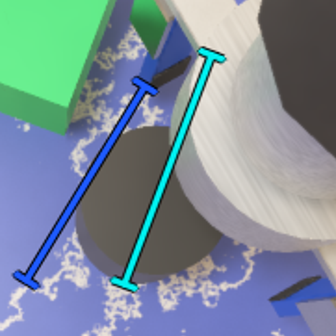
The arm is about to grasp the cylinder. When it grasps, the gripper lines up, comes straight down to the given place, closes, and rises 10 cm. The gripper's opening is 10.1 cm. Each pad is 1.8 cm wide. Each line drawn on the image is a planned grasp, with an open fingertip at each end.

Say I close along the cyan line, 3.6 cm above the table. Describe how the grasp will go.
It's held firmly, and lifts cleanly.
